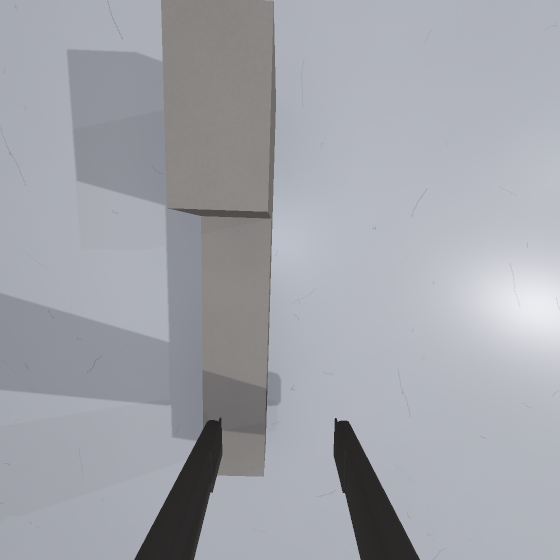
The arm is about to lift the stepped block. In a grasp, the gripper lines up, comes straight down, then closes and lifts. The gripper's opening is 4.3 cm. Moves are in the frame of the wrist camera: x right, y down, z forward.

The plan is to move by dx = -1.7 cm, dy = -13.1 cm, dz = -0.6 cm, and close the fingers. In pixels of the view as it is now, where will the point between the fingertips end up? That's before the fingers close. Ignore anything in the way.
[230, 84]

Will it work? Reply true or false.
true

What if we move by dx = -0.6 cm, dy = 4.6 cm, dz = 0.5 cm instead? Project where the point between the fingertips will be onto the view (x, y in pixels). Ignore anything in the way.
[263, 543]

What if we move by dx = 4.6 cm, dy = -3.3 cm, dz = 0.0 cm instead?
[397, 349]
